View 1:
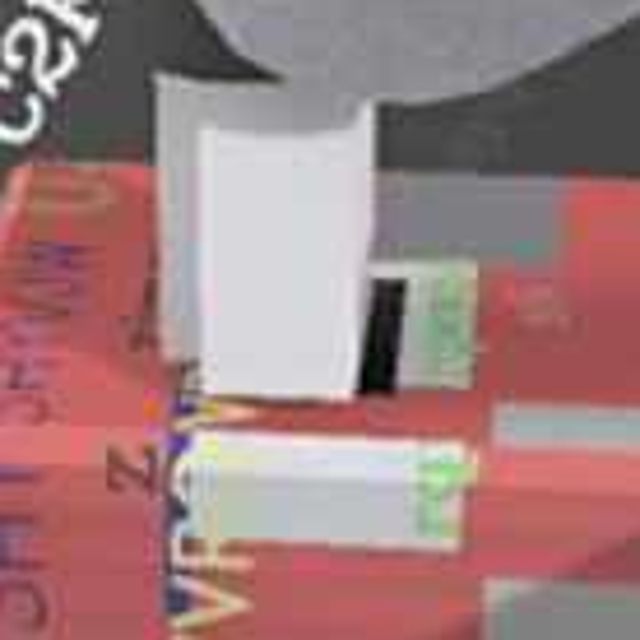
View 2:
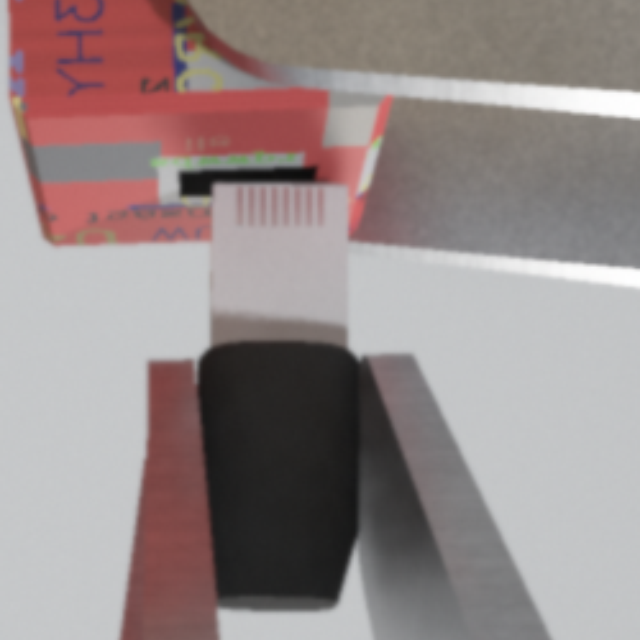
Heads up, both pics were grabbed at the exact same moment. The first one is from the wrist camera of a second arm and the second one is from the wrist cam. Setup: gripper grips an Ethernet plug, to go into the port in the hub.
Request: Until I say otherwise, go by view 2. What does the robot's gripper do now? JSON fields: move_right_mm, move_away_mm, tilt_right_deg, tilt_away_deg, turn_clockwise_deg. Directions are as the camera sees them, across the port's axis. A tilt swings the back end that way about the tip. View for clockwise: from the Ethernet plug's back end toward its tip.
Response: {"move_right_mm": -2.7, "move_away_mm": -1.6, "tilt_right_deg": 2, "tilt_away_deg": -1, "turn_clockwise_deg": -1}

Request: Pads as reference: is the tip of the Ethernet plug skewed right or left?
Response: right
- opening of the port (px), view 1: (325, 333)
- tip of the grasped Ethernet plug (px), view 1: (289, 345)
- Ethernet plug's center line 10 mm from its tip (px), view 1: (289, 139)
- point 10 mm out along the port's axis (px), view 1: (329, 133)
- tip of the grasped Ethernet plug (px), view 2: (278, 194)
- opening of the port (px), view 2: (247, 182)
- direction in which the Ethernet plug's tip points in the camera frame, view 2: [0.03, -0.98, 0.17]
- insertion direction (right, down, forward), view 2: [-0.02, -0.98, 0.19]
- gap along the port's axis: 0.7 mm
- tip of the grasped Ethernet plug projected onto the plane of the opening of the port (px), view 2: (277, 186)
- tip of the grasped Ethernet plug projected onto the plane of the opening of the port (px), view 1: (288, 359)

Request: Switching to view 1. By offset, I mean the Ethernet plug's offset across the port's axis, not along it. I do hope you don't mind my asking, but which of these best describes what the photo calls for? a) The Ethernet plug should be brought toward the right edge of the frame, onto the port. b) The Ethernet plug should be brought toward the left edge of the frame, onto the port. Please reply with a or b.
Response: a

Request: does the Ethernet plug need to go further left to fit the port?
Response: no
